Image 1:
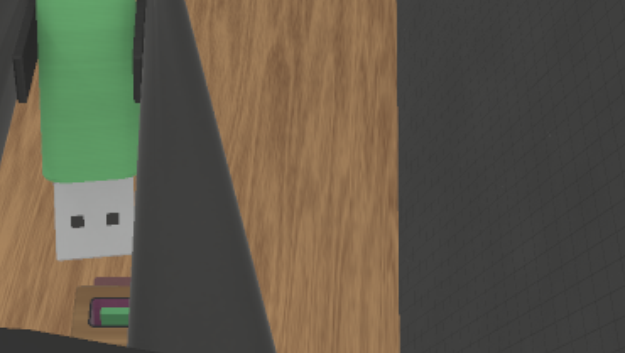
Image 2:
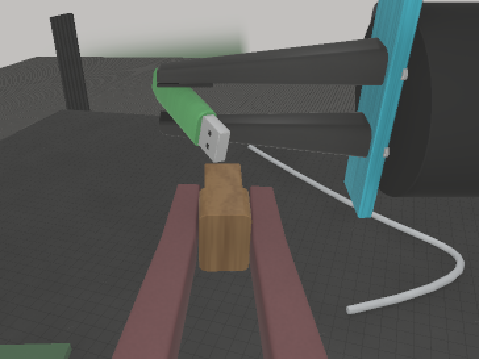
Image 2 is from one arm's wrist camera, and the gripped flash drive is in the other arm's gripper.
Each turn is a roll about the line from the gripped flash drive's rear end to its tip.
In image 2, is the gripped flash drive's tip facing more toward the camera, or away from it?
Toward
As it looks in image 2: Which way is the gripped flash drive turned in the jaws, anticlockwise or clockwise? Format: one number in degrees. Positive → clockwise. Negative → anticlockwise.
+9
